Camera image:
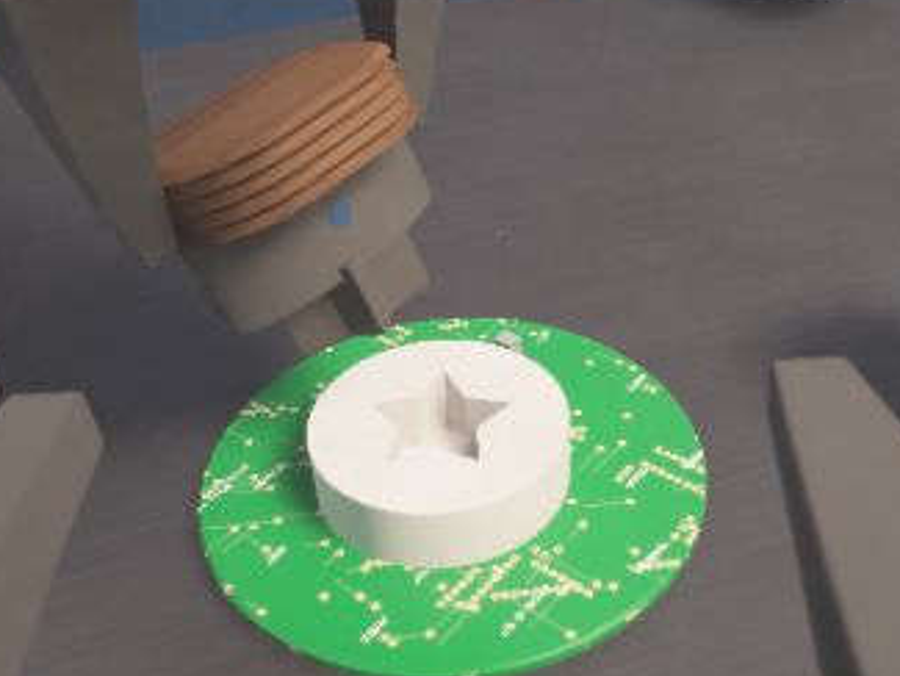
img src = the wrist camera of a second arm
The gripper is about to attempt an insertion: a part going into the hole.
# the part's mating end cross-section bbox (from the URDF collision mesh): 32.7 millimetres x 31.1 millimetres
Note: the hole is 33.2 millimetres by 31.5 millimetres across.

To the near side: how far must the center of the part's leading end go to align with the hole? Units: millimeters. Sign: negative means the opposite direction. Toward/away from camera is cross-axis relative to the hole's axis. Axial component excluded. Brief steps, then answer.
Bottom at (363, 313), hole at (438, 418)
Gap along the axis ≈ 20.5 mm
Pushed straight in, it lands at (372, 383)
Its miss has a component of 43.3 px to the far side
Scale that way ≈ 2.75 px/mm
Offset = 43.3 / 2.75 = 15.7 mm
Answer: 15.7
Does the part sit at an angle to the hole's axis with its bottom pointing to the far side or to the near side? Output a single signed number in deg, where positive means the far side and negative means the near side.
-8
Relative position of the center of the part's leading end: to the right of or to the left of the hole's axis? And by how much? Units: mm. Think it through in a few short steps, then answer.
Bottom at (363, 313), hole at (438, 418)
Gap along the axis ≈ 20.5 mm
Pushed straight in, it lands at (372, 383)
Its miss has a component of 60.7 px left
Scale that way ≈ 4.33 px/mm
Offset = 60.7 / 4.33 = 14.0 mm
Answer: Left, 14.0 mm
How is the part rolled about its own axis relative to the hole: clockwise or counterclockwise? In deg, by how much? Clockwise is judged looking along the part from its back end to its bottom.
Clockwise, 7°
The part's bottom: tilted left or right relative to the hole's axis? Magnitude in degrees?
Right, 19°
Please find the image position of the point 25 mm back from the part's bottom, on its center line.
(313, 220)
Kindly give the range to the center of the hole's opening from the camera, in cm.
25.7 cm
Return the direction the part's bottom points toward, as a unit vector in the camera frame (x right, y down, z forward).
[0.37, 0.81, 0.45]
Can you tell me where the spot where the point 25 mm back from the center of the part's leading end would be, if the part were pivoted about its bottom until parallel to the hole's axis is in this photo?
(349, 218)
